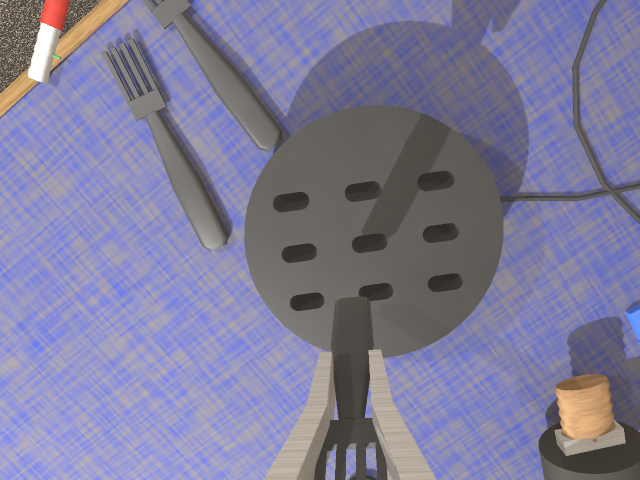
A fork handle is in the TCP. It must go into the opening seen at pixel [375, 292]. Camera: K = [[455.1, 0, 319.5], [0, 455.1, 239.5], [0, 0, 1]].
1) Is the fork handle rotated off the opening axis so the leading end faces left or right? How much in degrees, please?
Right, 5°
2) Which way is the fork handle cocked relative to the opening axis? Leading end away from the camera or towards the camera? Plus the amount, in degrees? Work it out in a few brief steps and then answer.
Leading end at (352, 301)
50 mm back along its center line: (352, 361)
If it were straight, that would be at (361, 349)
The difference has a component of 9.4 px away from the camera
At about 2.55 px/mm, that's 9.4 / 2.55 = 3.7 mm
Its rear end leans asin(3.7 / 50) = 4° that way, so its leading end points towards the camera
Answer: Towards, 4°
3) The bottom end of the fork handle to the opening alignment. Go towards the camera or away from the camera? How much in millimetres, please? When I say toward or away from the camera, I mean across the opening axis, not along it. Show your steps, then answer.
Leading end at (352, 301), opening at (375, 292)
Gap along the axis ≈ 22.3 mm
Pushed straight in, it lands at (349, 286)
Its miss has a component of 12.7 px towards the camera
Scale that way ≈ 1.84 px/mm
Offset = 12.7 / 1.84 = 6.9 mm
Answer: Away, 6.9 mm
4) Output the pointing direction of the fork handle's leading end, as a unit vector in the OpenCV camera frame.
[0.07, -0.31, 0.95]
